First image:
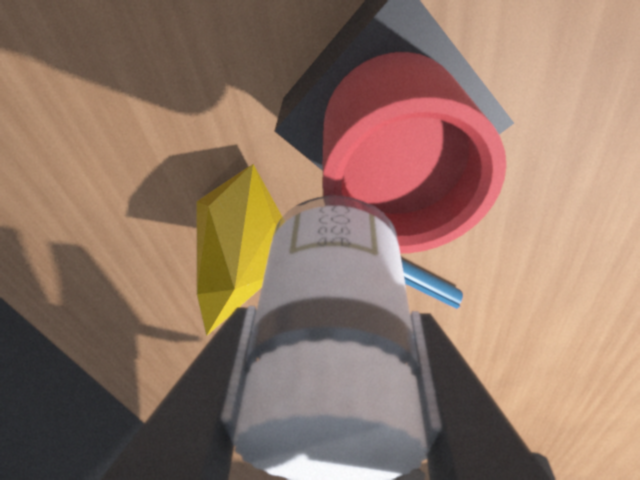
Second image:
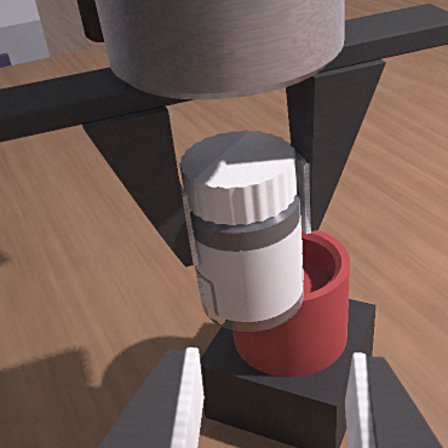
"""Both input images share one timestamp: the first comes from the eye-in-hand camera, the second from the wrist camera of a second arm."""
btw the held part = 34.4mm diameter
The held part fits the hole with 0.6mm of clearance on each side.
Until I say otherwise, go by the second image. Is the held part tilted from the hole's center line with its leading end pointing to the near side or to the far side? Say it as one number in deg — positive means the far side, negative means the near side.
+1.3
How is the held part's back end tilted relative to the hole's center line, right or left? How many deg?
1.1 degrees left
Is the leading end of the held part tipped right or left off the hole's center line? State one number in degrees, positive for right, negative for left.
+1.1
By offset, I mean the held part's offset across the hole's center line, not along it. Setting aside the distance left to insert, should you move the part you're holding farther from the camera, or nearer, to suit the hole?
Farther
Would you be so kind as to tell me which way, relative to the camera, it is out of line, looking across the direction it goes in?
Toward the camera
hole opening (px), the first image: (411, 188)
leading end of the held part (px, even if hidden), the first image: (334, 241)
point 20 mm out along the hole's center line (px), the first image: (427, 239)
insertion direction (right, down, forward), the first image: [0.02, -0.66, 0.76]
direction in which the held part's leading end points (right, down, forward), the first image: [0.05, -0.67, 0.74]
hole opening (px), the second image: (287, 260)
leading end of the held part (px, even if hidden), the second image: (252, 298)
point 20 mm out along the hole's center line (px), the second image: (285, 215)
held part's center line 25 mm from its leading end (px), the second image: (246, 239)
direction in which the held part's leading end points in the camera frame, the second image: [0.08, 0.80, 0.60]
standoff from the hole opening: 2 mm
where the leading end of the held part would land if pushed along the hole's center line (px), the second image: (253, 303)
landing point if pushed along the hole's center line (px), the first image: (334, 237)
